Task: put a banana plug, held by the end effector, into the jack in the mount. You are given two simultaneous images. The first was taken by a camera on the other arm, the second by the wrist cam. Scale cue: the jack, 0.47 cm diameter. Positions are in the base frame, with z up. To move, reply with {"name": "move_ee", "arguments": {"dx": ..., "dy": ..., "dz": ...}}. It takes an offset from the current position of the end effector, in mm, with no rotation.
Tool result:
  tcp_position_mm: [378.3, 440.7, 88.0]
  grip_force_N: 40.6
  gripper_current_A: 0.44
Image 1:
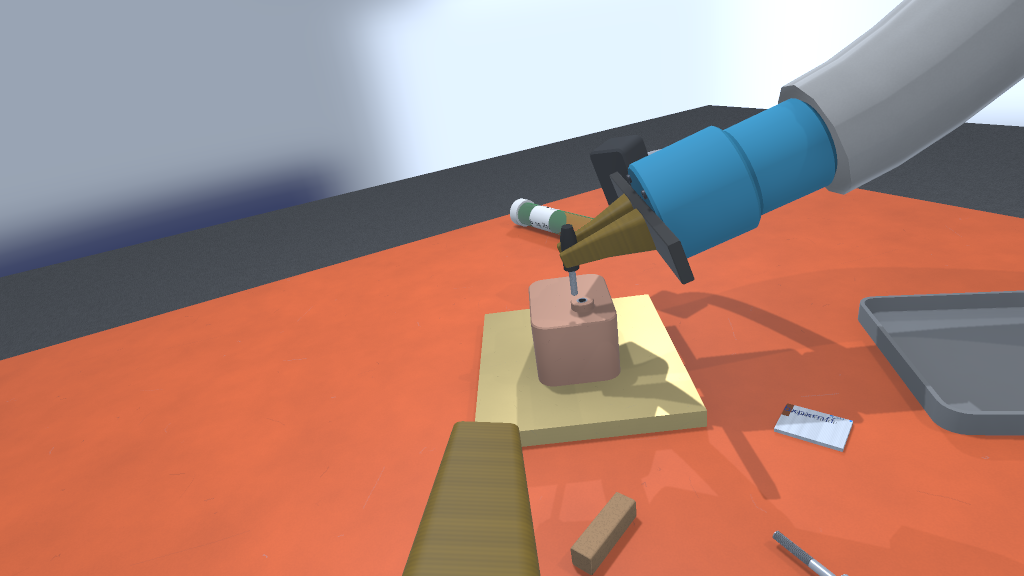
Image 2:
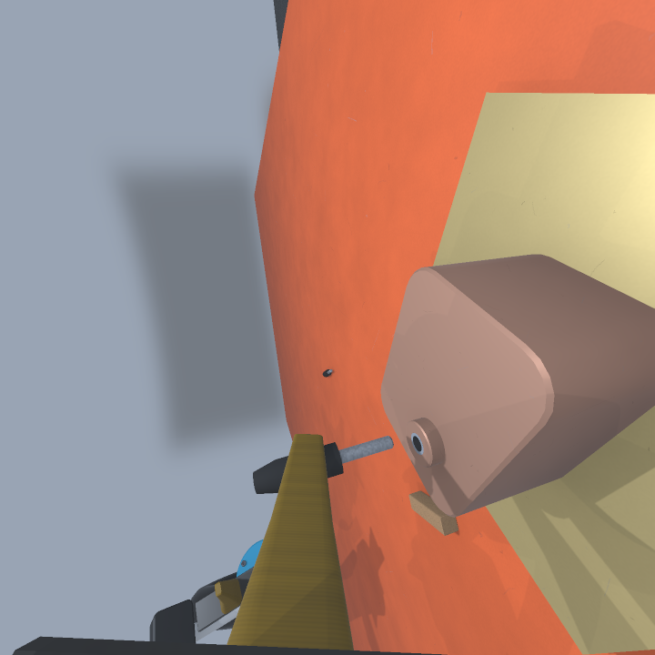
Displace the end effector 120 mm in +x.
{"name": "move_ee", "arguments": {"dx": 120.0, "dy": 0.0, "dz": 0.0}}
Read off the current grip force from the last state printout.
40.6 N
